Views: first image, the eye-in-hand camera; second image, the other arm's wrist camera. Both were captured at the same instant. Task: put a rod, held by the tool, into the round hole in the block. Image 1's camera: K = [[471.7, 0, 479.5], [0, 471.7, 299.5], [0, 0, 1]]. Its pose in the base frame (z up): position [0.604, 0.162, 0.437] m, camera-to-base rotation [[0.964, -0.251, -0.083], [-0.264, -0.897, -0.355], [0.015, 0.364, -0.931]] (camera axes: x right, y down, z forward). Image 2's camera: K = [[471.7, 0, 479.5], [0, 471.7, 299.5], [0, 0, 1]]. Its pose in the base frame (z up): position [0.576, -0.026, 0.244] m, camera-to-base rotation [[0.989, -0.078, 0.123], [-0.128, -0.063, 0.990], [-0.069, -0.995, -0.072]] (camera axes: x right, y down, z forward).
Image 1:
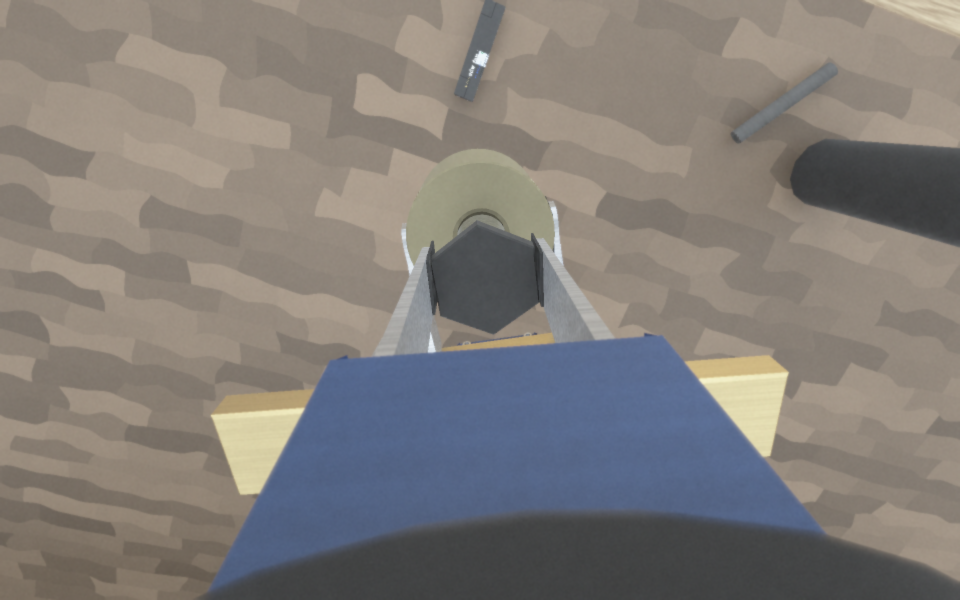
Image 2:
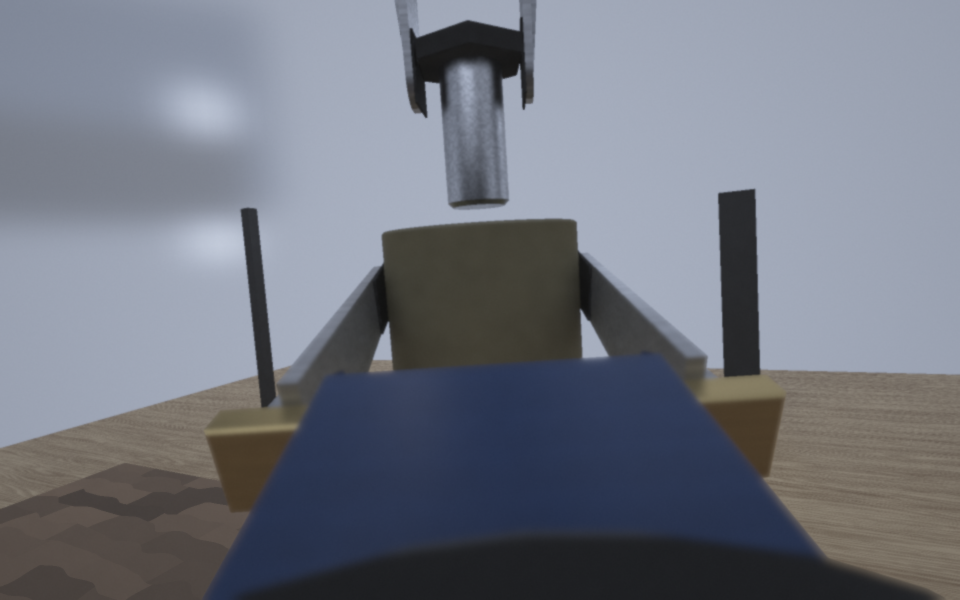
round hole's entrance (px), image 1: x=481, y=236
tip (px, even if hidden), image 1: x=481, y=238
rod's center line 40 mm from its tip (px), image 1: x=485, y=274
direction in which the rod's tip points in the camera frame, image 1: [-0.02, -0.39, 0.92]
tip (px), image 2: x=478, y=207
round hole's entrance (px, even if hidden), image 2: x=480, y=227
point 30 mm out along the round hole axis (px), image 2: x=473, y=126
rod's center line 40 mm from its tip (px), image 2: x=470, y=71
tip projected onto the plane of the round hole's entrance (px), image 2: x=480, y=227
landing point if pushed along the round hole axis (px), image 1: x=481, y=234
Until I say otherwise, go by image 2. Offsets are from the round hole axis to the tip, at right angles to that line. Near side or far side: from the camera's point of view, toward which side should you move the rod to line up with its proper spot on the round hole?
Near side
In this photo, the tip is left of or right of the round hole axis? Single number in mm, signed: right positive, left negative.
0.0
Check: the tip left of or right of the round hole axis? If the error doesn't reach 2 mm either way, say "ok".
ok
